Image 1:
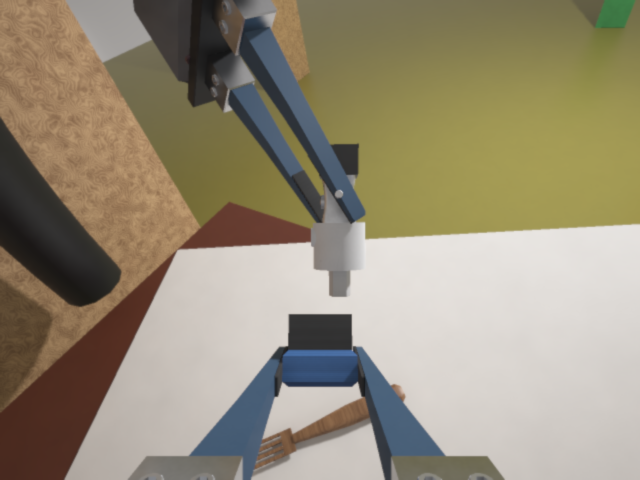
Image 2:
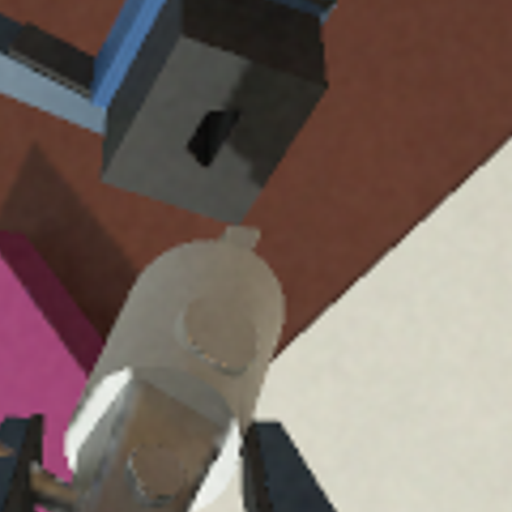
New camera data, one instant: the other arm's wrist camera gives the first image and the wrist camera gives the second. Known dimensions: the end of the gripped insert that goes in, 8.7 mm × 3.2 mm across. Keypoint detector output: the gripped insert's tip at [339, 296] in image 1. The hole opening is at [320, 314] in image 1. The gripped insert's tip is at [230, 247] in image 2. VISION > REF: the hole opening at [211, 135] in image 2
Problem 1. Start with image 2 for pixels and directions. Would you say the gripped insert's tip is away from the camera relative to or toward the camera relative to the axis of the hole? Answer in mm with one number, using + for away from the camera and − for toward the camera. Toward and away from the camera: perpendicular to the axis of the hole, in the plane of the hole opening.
+9.3
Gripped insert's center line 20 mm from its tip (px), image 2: [179, 376]
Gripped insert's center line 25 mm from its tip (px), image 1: [339, 233]
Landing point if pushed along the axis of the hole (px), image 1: [340, 315]
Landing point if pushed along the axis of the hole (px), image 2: [230, 198]
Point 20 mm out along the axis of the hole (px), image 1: [320, 262]
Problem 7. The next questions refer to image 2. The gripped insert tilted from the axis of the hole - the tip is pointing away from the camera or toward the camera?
Away
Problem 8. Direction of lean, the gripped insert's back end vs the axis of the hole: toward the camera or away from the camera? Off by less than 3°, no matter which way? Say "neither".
Toward
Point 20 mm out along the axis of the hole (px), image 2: [211, 275]
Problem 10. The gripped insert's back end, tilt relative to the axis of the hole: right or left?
Left
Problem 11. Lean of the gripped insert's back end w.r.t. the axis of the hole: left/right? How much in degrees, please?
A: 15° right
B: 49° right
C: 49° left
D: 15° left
D
